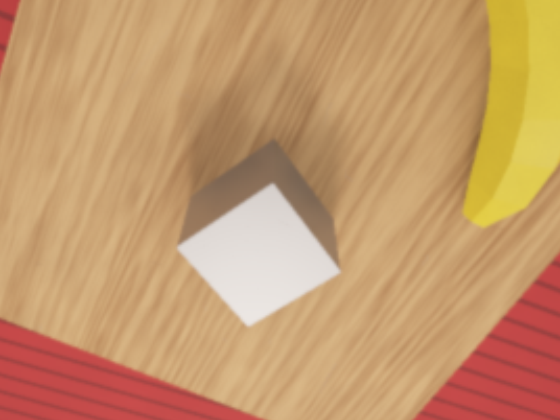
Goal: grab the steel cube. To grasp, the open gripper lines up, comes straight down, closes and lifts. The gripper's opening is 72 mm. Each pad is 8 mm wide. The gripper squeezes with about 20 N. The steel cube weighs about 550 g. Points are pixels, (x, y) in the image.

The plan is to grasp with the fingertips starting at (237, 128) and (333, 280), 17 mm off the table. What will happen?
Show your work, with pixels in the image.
Way in: clear.
The fingers overlap it by 24 mm from their tips.
Width at the pads: 41 mm
Once gripped, the pads press on it about 5° from head-on.
Weight: about 550 g
Center of mass: (261, 232), 13 mm horizontally from the middle of where it's gripped
The pads can hold that.
Answer: It's held firmly, and lifts cleanly.
